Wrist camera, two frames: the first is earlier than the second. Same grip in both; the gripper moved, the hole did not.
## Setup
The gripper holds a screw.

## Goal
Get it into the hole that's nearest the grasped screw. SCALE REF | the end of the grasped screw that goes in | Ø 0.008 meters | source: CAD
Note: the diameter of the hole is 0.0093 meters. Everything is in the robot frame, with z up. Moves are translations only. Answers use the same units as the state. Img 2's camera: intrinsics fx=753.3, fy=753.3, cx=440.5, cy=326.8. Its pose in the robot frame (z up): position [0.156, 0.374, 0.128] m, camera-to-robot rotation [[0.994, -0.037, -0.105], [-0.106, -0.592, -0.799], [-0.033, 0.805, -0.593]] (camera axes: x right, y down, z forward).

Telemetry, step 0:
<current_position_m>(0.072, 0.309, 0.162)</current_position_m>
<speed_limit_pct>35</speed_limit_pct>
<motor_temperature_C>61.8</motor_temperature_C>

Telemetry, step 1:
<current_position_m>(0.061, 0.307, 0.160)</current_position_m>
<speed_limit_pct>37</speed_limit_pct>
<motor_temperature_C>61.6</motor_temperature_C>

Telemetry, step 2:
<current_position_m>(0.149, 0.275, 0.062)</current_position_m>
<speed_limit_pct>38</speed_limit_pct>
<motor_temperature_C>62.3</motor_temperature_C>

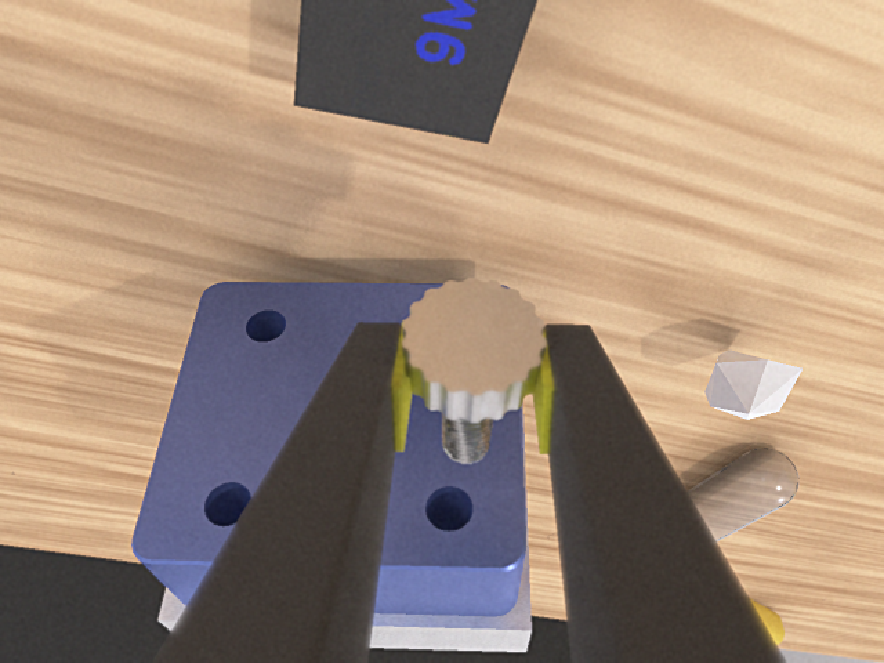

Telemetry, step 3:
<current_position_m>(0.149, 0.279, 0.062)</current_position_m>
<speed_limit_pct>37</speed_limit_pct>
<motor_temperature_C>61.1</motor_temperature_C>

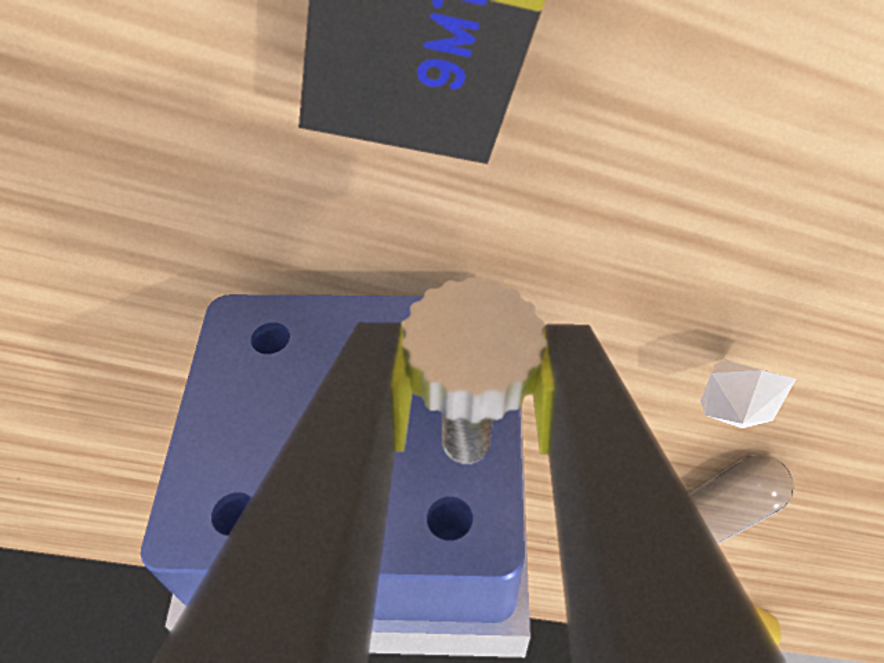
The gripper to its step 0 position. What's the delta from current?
(-0.077, 0.030, 0.100)
